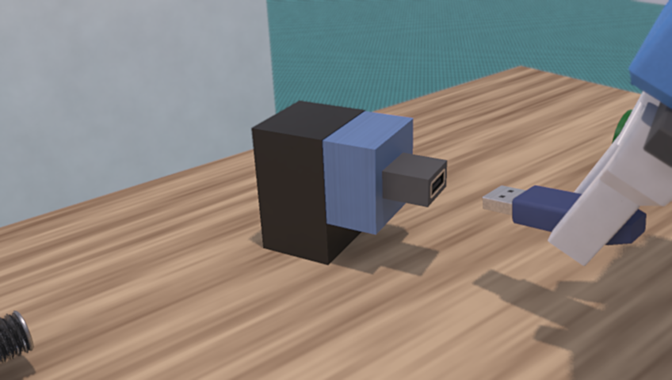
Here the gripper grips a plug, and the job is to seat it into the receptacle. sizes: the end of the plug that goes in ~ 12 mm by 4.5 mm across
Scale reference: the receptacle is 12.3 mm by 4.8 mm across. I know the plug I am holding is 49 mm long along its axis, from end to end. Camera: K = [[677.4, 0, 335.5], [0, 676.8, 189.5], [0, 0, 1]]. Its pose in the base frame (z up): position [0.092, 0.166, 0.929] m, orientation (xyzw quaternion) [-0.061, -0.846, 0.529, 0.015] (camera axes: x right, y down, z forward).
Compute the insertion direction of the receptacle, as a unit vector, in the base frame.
[0.81, -0.58, 0.00]

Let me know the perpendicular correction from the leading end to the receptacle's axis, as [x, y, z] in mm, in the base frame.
[-0.1, -0.2, 1.2]

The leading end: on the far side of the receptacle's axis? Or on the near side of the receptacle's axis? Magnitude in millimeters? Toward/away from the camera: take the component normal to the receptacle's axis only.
Far side, 0.3 mm

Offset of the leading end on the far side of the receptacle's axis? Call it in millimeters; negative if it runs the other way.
0.3

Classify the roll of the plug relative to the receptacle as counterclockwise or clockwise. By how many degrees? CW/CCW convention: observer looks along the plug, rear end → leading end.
Clockwise, 1°

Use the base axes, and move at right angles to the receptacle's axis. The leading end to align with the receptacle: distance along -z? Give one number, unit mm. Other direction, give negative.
-1.2

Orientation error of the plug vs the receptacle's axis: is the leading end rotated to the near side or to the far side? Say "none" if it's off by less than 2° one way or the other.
Far side

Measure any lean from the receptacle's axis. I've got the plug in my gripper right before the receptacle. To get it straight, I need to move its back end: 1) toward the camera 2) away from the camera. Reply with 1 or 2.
2

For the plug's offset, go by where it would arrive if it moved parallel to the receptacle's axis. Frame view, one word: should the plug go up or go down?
up

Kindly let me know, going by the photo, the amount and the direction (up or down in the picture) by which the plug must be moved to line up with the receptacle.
Up, 1.2 mm

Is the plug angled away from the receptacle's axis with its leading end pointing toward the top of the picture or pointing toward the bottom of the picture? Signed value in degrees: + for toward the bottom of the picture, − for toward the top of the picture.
-1
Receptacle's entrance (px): (437, 183)
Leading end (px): (491, 196)
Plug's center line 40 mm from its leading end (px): (607, 221)
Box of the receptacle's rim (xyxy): [431, 170, 444, 196]
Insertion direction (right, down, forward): [-0.88, -0.18, 0.45]
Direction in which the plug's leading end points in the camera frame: [-0.71, -0.18, 0.68]
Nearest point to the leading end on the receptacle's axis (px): (492, 193)
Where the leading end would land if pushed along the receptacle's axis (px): (437, 186)
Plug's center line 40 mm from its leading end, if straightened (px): (616, 220)
